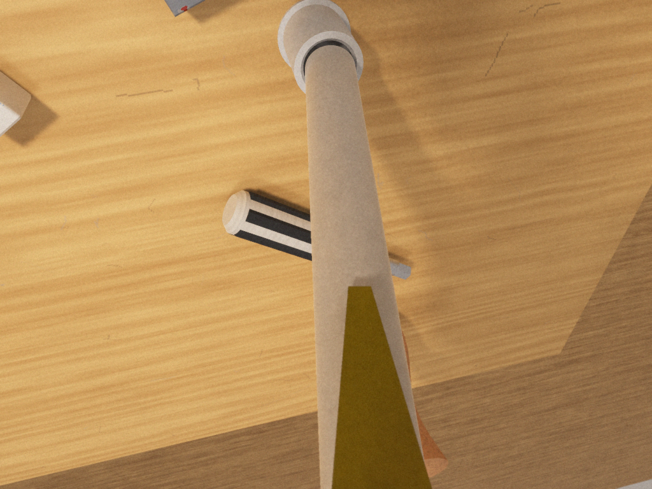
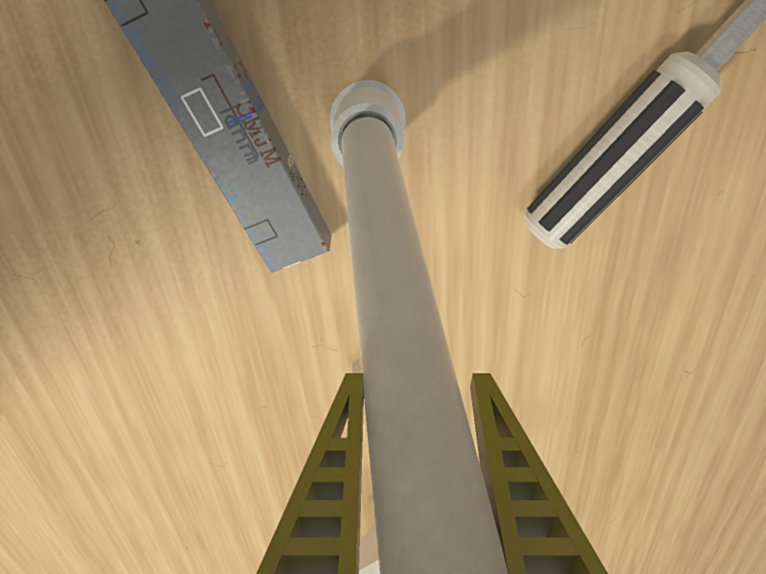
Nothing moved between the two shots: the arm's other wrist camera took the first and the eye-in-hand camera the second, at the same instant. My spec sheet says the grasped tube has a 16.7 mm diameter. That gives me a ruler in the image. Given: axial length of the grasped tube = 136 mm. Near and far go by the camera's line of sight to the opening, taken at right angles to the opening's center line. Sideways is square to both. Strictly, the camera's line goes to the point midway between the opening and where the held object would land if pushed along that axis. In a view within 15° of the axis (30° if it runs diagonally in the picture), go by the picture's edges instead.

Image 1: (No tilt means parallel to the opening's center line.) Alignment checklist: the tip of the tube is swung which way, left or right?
right
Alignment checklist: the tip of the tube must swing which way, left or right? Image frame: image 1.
left
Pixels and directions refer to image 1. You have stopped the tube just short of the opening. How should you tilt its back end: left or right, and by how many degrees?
Right, 10.1°
